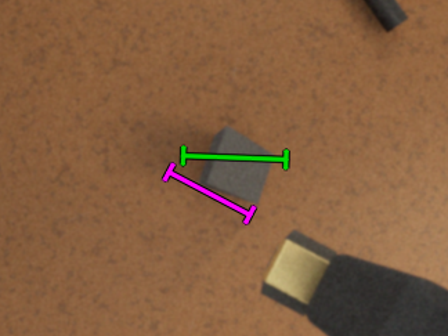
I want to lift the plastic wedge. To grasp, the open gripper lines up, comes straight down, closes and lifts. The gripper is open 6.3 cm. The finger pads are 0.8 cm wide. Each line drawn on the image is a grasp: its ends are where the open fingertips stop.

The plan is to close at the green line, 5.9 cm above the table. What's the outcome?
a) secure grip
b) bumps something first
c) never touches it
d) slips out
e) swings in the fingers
c
